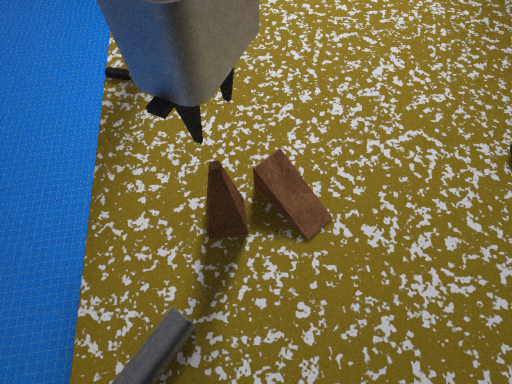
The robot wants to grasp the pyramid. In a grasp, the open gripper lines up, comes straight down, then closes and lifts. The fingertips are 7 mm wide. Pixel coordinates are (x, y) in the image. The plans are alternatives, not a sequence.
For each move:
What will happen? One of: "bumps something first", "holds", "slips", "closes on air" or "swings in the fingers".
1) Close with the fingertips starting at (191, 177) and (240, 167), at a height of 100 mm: holds
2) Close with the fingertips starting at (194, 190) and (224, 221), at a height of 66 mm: slips
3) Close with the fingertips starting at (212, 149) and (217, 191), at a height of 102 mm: holds
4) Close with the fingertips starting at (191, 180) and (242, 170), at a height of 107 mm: holds
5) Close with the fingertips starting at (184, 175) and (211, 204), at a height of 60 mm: bumps something first
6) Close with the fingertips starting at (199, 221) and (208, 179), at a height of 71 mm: slips
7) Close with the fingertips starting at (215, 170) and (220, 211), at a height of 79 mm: holds
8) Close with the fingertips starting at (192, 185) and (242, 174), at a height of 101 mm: holds
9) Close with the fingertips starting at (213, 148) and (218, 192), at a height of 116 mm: holds
